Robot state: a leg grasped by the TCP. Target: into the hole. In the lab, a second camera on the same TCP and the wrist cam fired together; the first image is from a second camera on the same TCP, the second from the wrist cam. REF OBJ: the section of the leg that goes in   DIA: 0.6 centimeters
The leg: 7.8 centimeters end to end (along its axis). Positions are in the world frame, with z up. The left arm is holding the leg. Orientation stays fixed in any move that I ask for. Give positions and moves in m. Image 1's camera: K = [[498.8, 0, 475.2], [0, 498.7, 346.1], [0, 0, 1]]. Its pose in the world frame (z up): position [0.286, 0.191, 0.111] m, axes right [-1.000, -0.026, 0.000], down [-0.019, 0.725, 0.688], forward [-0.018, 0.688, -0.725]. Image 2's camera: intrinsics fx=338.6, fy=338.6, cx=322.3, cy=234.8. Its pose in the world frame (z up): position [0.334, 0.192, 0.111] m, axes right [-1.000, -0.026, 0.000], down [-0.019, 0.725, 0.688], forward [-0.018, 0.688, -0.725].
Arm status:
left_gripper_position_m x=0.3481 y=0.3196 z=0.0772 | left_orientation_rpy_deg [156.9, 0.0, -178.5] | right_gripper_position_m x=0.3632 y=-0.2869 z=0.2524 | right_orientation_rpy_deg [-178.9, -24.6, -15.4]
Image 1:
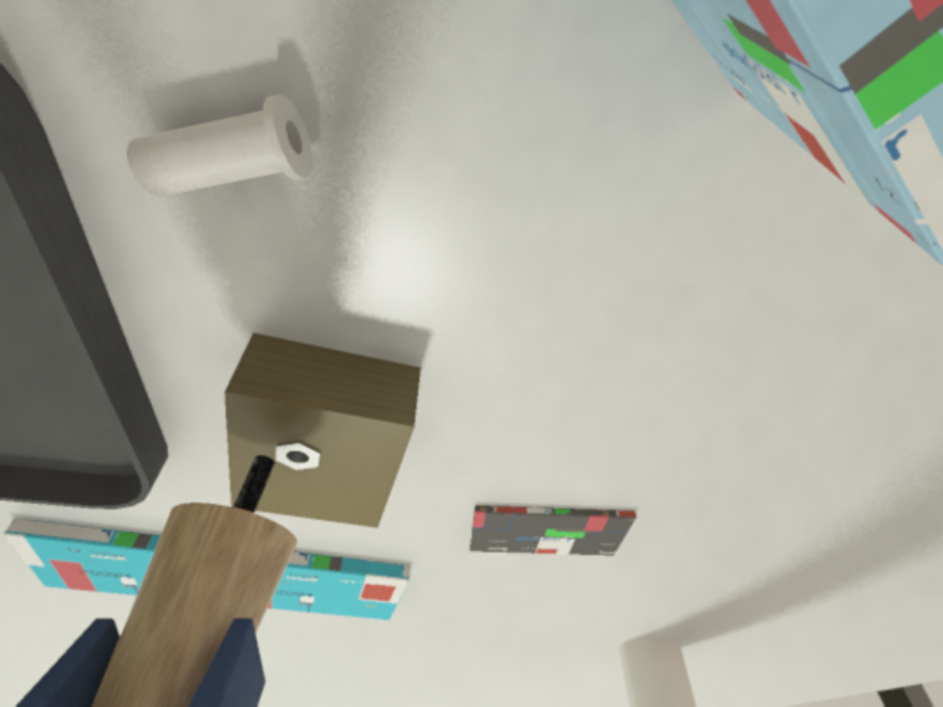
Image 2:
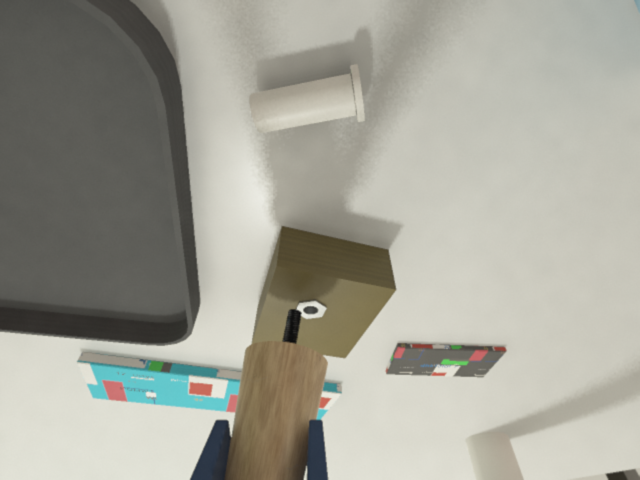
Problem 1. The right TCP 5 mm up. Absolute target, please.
x=0.3632 y=-0.2869 z=0.2574
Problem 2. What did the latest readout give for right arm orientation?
[-178.9, -24.6, -15.4]
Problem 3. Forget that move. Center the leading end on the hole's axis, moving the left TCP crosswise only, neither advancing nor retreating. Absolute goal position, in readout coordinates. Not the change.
x=0.3416 y=0.3257 z=0.0772
